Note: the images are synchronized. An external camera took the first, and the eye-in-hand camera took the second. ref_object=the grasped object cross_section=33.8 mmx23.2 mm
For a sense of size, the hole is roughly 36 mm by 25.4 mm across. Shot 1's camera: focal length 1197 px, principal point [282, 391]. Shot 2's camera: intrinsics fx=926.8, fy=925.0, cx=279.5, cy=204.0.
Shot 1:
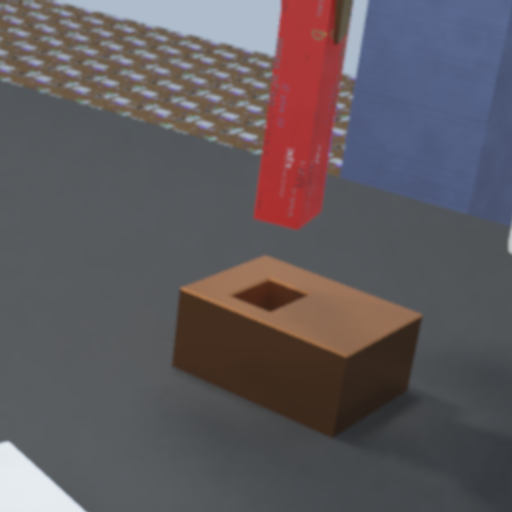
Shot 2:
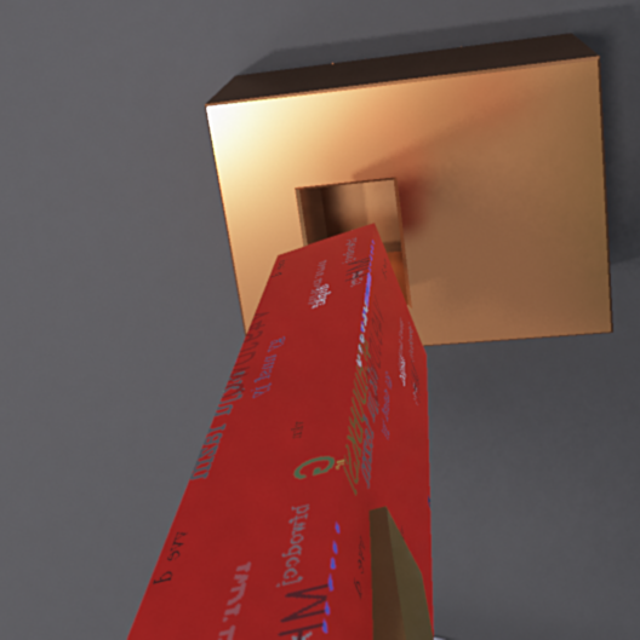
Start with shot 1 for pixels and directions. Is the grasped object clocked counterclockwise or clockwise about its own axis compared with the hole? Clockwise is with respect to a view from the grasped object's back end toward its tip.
counterclockwise
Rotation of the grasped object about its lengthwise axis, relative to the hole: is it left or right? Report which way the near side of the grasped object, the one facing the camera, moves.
right
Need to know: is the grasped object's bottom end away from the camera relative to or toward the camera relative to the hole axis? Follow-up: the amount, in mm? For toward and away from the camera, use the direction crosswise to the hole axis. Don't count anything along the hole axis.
0.5 mm away
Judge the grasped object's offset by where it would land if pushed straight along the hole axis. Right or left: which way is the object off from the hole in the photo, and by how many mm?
Right, 3.4 mm
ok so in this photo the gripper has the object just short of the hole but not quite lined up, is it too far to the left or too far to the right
too far to the right
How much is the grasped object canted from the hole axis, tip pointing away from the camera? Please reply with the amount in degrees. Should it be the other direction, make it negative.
0
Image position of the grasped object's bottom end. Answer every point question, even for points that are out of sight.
[287, 215]
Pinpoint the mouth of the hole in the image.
[269, 294]
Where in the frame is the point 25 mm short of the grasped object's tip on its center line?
[294, 166]
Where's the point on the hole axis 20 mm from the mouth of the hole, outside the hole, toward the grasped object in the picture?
[274, 257]
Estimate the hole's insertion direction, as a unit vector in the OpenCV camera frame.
[-0.13, 0.88, 0.45]
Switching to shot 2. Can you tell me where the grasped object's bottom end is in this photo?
[352, 305]
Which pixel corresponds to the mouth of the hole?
[354, 249]
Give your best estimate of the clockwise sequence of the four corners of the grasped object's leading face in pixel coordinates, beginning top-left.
[277, 255], [374, 222], [426, 355], [331, 383]
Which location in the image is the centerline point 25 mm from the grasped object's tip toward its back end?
[344, 356]
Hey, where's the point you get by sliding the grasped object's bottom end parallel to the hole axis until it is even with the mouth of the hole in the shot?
[362, 240]
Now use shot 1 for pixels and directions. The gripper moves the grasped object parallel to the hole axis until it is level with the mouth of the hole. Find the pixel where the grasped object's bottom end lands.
[276, 294]
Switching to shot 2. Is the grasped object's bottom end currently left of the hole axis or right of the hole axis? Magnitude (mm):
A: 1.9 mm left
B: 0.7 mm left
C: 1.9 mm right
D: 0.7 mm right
C
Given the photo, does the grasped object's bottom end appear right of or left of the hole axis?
right
